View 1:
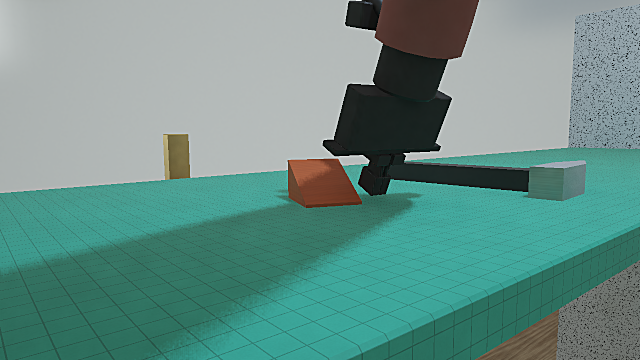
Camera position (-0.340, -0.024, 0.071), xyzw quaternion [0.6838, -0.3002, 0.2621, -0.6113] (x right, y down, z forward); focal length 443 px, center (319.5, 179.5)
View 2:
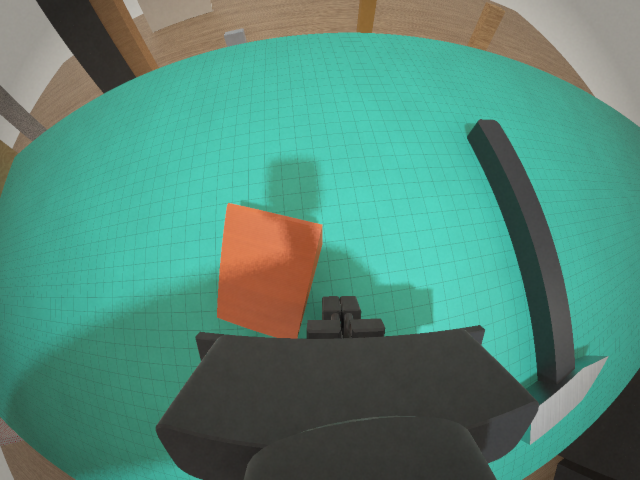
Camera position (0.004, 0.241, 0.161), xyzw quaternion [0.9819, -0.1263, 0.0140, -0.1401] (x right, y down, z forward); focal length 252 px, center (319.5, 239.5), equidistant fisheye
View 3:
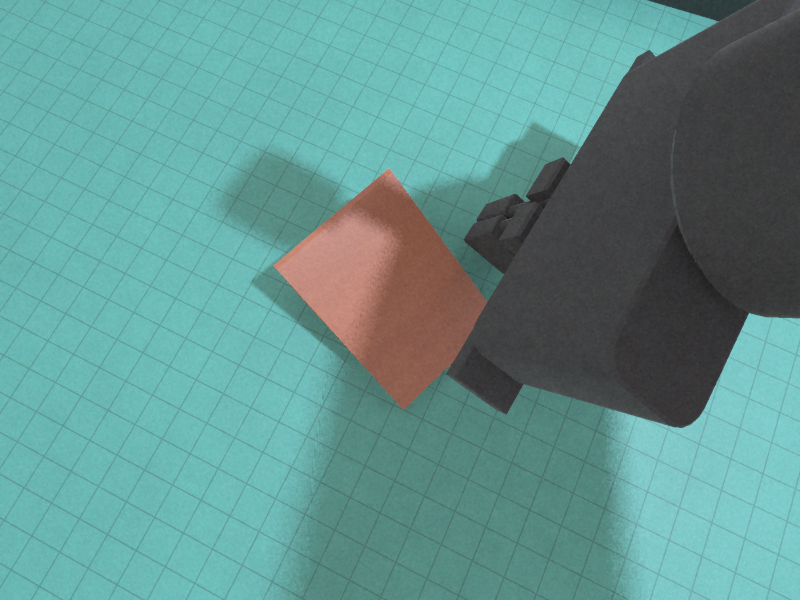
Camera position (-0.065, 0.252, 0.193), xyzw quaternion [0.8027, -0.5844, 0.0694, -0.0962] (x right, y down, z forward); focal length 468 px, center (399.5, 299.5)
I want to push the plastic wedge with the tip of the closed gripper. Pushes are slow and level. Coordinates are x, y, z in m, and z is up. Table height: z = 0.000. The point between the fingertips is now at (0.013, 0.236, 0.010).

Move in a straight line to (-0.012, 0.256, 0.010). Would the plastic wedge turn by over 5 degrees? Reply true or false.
true

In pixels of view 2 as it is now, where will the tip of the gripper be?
(288, 293)

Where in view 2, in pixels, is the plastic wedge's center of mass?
(269, 264)

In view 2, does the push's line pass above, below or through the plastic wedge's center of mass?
Below it

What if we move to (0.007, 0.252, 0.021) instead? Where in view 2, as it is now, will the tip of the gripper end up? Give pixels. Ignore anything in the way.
(321, 290)
